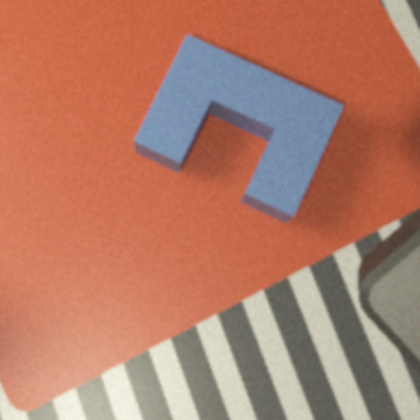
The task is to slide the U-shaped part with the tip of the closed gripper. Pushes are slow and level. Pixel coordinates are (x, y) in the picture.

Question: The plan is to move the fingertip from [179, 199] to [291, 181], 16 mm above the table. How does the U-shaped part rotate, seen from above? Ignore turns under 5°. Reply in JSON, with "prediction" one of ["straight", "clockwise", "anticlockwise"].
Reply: {"prediction": "anticlockwise"}
